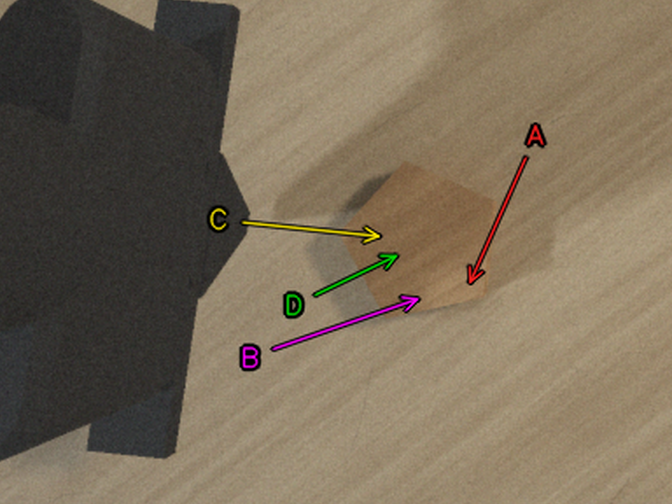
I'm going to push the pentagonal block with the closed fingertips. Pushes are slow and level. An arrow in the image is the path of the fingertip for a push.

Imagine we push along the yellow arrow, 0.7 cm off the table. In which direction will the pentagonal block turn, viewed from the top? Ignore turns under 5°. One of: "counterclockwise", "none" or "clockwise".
none
